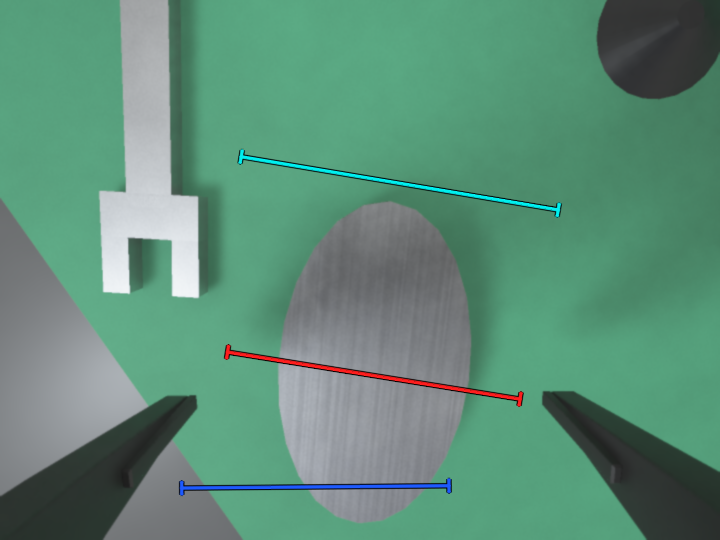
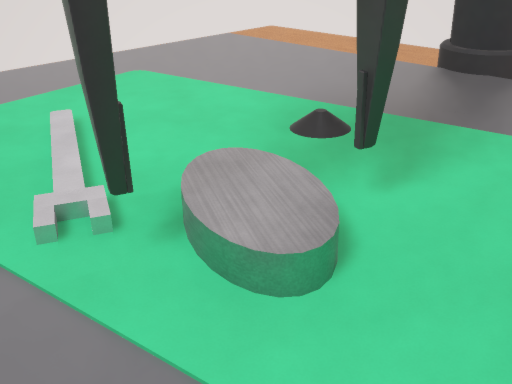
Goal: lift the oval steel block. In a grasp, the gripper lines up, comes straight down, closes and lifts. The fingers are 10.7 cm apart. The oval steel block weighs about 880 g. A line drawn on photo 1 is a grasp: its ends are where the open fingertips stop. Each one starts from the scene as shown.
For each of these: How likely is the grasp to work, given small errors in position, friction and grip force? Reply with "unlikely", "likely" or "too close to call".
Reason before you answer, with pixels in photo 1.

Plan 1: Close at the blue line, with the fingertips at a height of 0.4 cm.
Open fingertips: (181, 488) and (448, 485)
Way in: clear.
The fingers overlap it by 1.6 cm from their tips.
They only catch its edge, so the first finger pushes it aside.
Answer: unlikely

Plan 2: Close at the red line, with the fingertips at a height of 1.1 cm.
Open fingertips: (227, 352) and (520, 399)
Way in: clear.
The fingers overlap it by 0.8 cm from their tips.
Width at the pads: 6.4 cm
Once gripped, the pads press on it head-on.
Weight: about 880 g
Center of mass: (373, 362), 0.4 cm horizontally from the middle of where it's gripped
The pads can hold that.
Answer: likely
